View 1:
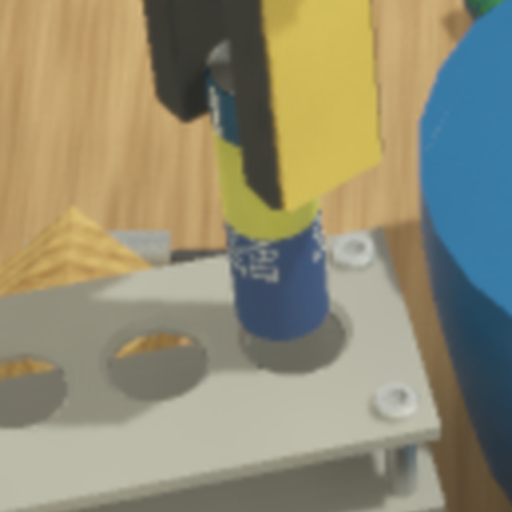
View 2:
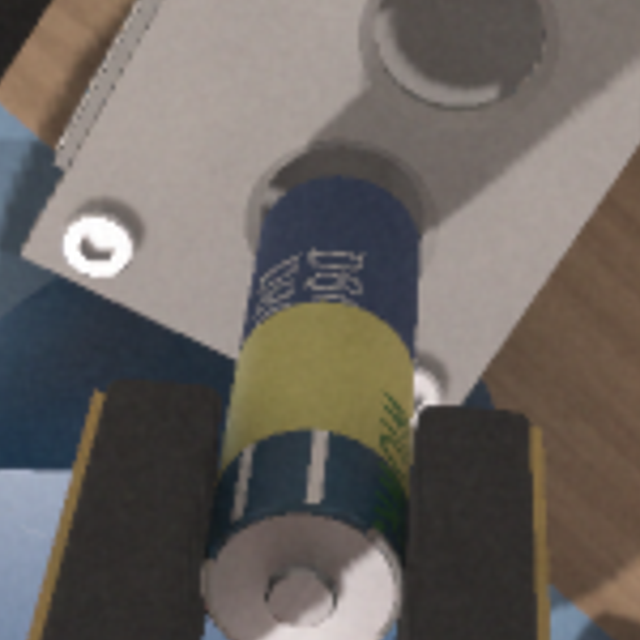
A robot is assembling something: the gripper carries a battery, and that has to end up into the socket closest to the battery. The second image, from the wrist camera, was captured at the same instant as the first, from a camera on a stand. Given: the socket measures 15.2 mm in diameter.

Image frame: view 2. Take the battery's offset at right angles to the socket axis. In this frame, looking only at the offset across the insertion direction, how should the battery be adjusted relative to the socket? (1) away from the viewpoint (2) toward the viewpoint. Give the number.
1

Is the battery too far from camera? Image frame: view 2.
No
